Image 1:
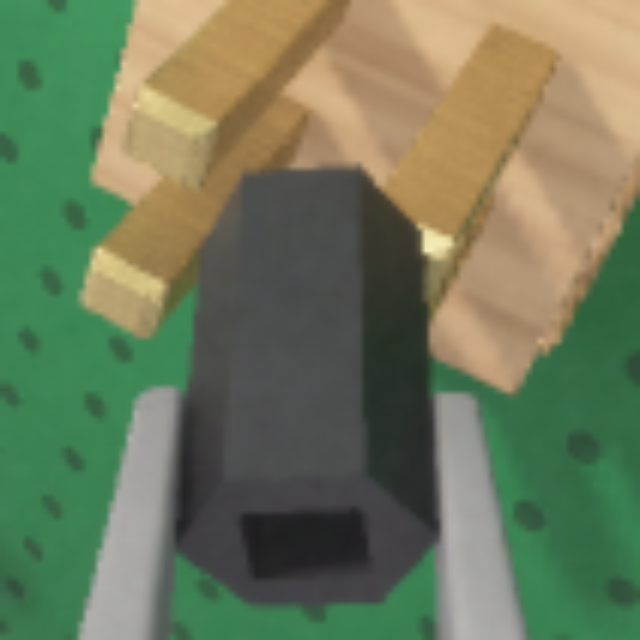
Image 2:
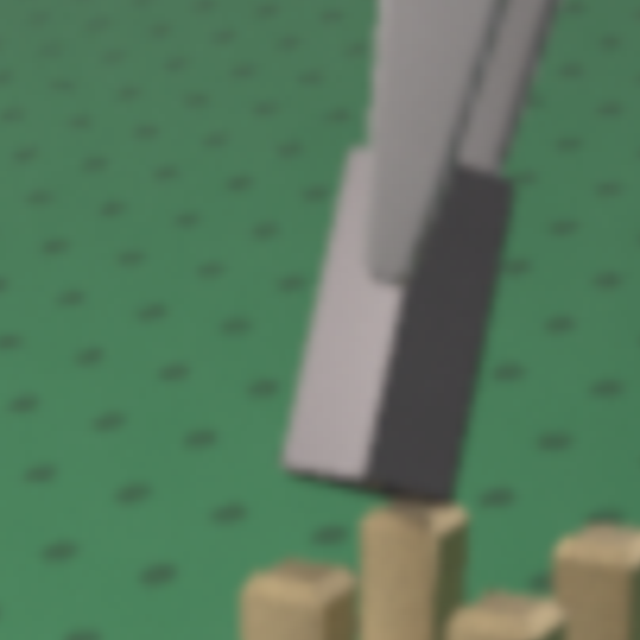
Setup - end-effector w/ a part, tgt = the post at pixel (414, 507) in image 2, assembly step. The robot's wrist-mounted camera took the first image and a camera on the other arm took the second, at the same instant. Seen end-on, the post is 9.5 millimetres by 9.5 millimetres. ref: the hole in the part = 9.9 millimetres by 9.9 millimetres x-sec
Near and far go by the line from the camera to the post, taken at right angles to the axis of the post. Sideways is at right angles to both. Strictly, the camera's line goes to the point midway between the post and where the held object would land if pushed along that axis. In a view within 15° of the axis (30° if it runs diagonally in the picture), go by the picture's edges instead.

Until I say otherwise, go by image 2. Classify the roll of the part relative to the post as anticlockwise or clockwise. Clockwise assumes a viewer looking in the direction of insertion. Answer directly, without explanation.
Anticlockwise

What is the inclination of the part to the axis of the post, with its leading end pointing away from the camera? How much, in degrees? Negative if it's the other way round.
-20

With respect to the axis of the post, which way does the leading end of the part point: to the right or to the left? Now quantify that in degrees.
Left, 12 degrees

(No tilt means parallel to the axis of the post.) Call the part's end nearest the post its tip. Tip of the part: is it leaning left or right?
Left.

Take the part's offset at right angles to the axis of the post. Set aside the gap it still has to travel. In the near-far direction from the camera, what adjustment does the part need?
Move it farther from the camera.

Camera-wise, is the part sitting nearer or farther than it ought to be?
nearer

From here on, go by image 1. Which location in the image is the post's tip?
[394, 264]

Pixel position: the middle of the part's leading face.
[311, 237]

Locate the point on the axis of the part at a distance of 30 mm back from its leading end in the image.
[307, 480]

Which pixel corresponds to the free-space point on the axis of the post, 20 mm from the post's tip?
[317, 386]

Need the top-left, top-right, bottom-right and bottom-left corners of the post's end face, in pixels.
[371, 219], [442, 254], [417, 308], [348, 274]

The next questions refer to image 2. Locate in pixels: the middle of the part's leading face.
[368, 489]

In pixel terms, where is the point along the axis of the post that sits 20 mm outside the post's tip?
[415, 336]

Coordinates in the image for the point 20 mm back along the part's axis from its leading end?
[404, 316]

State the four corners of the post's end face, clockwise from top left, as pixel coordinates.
[368, 511], [399, 494], [460, 503], [430, 520]

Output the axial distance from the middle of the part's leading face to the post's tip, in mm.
4 mm

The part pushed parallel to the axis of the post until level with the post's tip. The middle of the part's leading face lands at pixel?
[368, 523]

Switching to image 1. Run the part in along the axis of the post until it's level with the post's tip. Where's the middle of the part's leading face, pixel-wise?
[326, 216]
